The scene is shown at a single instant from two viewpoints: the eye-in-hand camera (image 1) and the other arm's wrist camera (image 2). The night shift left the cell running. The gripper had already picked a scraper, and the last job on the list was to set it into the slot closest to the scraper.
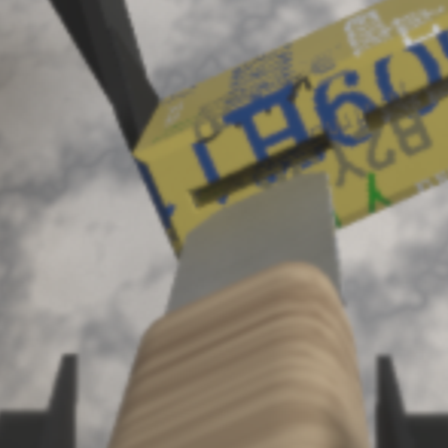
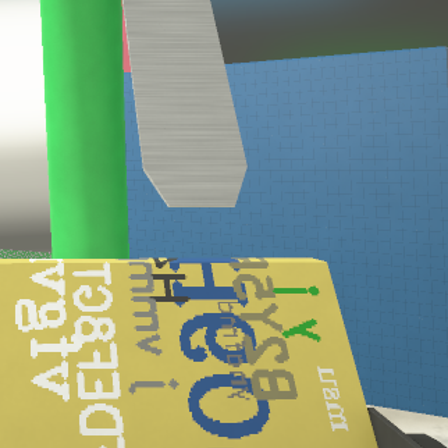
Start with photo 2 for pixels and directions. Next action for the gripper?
It's lined up and straight, so guide it straight in.

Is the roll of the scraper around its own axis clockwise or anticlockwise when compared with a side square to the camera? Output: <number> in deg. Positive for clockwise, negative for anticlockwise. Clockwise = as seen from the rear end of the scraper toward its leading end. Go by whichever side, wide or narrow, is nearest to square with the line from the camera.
-16
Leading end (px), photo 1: [258, 194]
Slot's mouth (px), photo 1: [261, 171]
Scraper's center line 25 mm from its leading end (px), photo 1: [255, 236]
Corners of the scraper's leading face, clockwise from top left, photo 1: [216, 211], [299, 173], [301, 177], [218, 214]
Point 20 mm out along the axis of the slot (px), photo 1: [258, 199]
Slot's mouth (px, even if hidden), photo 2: [213, 279]
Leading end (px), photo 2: [201, 206]
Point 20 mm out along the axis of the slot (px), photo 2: [195, 176]
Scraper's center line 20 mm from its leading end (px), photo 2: [186, 115]
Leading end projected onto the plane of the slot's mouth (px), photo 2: [214, 280]
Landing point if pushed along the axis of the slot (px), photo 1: [260, 174]
